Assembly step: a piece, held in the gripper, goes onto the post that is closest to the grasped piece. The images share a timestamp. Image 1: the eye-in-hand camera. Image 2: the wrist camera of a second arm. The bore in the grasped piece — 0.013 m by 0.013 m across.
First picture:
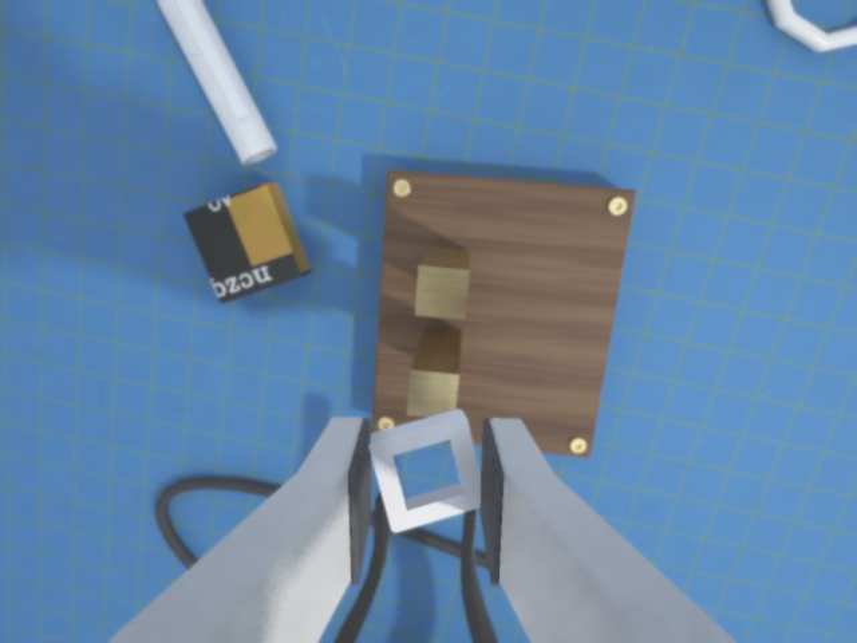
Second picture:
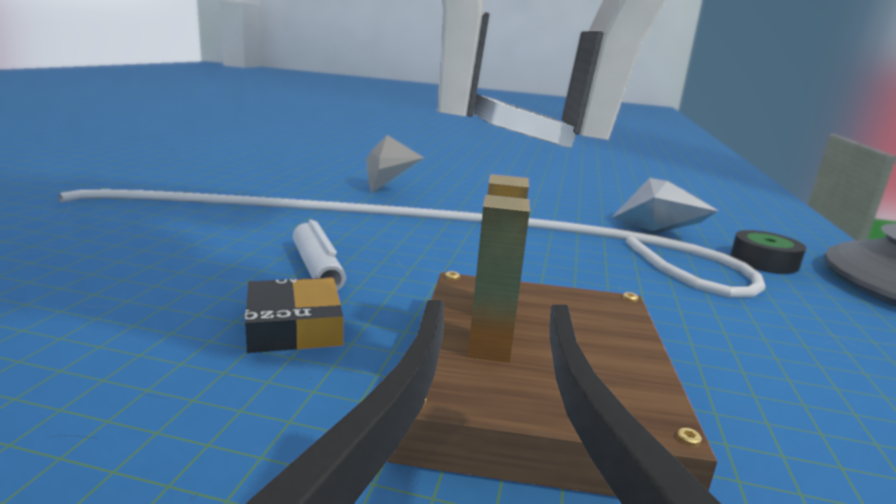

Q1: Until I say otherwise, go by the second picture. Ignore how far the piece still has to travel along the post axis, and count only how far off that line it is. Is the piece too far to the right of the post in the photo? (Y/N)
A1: Y

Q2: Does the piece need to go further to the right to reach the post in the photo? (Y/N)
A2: N

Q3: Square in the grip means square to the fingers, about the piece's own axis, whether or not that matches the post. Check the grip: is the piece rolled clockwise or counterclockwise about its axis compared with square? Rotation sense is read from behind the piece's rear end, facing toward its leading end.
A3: Counterclockwise
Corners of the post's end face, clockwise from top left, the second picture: (485, 194), (529, 199), (529, 211), (483, 206)

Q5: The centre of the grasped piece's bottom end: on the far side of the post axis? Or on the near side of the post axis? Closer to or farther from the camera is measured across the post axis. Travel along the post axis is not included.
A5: Near side
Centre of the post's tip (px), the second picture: (506, 202)
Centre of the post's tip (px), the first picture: (432, 395)
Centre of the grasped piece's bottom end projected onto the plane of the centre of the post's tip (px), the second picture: (508, 211)
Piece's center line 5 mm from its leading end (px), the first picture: (429, 475)

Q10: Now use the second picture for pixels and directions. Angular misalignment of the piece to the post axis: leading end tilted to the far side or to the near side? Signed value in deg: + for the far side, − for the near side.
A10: -5
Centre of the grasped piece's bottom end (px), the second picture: (518, 129)
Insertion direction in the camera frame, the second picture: [-0.08, 0.93, 0.35]
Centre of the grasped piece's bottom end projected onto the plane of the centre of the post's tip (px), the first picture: (432, 424)
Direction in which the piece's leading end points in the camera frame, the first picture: [-0.14, -0.17, 0.98]

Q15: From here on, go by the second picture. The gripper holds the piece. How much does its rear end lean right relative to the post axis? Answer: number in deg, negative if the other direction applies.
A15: 12

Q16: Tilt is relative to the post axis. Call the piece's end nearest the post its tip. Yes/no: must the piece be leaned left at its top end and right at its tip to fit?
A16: yes
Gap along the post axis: 21.1 mm
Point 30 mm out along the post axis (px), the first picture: (422, 450)
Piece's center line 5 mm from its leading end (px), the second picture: (524, 110)

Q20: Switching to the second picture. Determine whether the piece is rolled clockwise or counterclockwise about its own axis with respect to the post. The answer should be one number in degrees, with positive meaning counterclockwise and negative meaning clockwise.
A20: 18
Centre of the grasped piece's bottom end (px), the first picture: (425, 464)
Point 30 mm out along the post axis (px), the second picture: (520, 90)

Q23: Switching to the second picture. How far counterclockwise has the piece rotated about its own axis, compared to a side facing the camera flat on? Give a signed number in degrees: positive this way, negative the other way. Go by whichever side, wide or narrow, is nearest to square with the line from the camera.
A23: 20

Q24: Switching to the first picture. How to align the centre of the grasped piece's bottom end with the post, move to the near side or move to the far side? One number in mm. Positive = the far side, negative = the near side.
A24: -8.0

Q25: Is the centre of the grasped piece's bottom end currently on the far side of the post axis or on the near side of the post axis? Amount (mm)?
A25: Far side, 8.0 mm
